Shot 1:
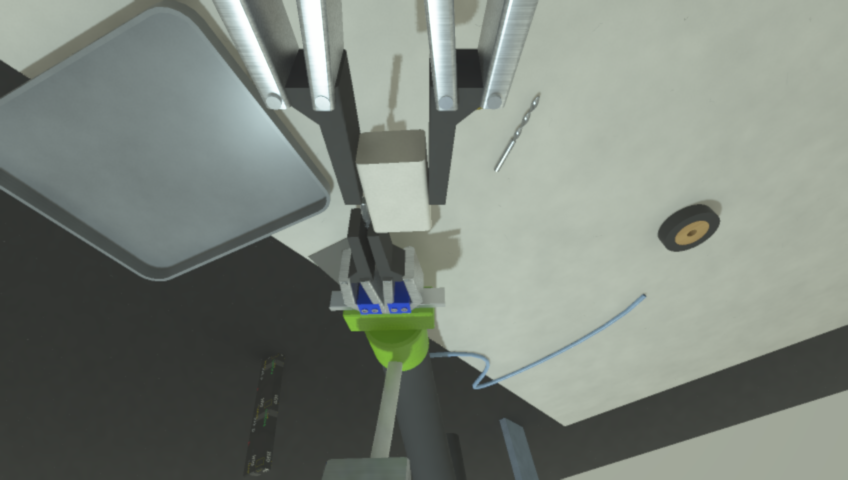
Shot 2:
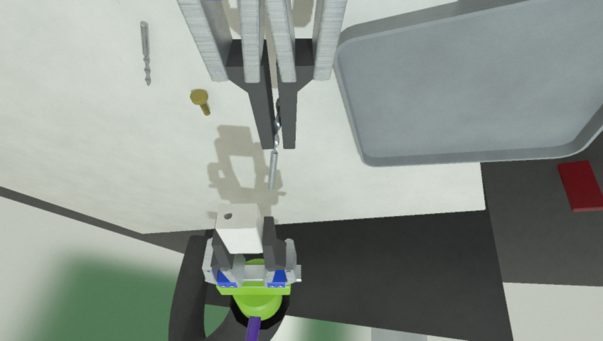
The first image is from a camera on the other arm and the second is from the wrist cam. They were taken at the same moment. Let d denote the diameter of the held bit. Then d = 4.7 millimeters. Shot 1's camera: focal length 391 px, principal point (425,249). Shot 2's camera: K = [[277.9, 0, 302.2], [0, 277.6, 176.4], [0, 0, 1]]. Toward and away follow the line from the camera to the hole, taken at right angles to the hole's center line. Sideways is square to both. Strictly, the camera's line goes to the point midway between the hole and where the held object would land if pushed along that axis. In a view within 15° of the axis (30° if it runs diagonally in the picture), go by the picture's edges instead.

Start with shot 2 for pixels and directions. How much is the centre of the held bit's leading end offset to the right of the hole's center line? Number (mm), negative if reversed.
32

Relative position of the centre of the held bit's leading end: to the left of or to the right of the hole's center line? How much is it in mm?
32 mm right

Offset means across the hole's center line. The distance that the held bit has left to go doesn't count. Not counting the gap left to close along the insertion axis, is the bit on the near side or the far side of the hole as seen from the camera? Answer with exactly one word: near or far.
far

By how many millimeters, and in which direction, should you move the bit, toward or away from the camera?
7 mm toward the camera

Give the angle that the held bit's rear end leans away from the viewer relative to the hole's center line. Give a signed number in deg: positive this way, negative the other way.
19
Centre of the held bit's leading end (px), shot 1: (363,200)
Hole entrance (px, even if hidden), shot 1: (415,215)
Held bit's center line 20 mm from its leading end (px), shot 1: (365,212)
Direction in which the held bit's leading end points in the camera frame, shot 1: [0.09, -0.22, -0.97]
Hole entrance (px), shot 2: (227,215)
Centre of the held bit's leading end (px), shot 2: (270,188)
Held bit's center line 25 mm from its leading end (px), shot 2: (274,156)
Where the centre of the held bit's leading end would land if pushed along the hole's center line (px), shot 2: (271,193)
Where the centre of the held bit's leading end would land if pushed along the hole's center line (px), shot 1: (361,192)

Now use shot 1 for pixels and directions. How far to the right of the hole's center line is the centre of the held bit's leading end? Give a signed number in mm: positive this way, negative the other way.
-24

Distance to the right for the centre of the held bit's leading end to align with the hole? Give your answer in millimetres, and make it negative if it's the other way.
24
